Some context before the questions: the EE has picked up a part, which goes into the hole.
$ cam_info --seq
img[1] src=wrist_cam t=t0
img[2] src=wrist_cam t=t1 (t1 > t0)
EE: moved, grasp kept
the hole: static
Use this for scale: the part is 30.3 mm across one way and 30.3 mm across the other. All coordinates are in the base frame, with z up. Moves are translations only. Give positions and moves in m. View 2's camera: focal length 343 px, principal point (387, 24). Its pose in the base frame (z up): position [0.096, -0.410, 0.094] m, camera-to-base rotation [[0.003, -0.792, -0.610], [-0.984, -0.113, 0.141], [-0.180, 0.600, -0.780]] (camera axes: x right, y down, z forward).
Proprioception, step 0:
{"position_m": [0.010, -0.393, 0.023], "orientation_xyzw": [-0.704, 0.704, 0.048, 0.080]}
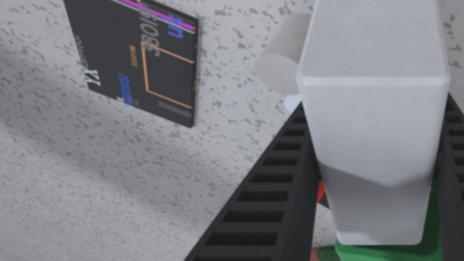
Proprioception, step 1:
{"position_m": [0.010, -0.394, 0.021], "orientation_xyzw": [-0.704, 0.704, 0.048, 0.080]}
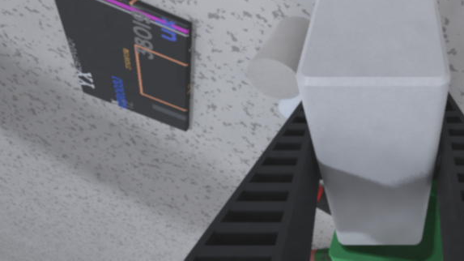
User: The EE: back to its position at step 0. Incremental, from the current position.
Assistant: [0.000, 0.001, 0.002]
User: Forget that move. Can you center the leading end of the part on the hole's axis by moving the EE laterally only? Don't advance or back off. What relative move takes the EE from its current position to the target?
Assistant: [0.001, -0.004, 0.000]
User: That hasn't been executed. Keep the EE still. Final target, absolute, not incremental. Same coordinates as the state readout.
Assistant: [0.010, -0.394, 0.021]
